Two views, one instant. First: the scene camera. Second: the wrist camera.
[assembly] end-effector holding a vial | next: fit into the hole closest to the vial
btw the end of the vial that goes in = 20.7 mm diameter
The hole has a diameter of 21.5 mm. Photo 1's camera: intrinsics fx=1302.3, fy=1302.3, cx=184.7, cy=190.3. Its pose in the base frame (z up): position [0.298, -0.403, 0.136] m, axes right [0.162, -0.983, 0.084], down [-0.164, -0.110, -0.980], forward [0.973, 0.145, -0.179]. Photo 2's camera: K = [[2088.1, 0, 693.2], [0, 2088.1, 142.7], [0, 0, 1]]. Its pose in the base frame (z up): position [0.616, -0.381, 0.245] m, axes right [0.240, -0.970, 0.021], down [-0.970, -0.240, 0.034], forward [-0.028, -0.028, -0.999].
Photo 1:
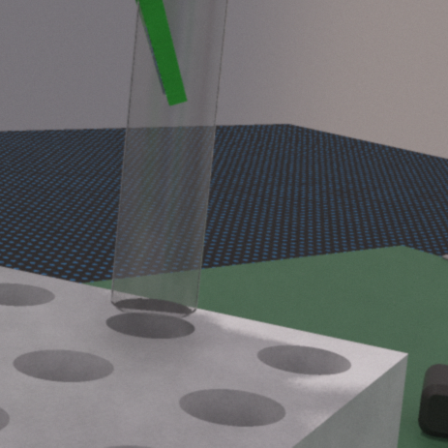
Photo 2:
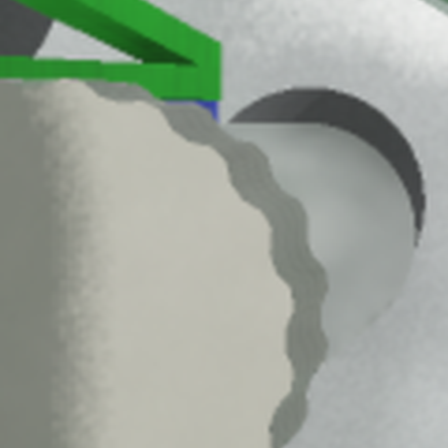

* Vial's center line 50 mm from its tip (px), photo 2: (192, 277)
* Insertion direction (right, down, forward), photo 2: [-0.02, -0.03, 1.00]
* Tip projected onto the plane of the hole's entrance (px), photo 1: (151, 328)
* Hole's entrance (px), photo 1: (150, 325)
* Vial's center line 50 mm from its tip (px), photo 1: (173, 99)
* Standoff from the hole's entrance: 5.0 mm
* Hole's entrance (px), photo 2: (310, 201)
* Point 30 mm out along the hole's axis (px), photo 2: (249, 224)

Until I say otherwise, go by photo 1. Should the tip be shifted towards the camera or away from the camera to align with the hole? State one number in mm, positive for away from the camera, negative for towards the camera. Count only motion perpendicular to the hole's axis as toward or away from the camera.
2.8

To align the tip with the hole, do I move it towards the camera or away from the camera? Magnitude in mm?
Away, 2.8 mm

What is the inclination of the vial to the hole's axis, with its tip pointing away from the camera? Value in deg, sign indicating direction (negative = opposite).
-1
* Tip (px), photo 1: (153, 308)
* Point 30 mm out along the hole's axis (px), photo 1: (160, 203)
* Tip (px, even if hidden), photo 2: (303, 235)
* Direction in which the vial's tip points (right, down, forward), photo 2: [-0.04, -0.01, 1.00]
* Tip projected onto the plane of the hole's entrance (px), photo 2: (312, 230)

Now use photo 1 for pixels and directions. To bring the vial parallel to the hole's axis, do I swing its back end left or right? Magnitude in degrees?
Left, 1°

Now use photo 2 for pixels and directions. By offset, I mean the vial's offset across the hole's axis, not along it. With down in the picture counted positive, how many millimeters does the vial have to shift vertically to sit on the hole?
-2.8 mm

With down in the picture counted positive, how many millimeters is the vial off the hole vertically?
2.8 mm
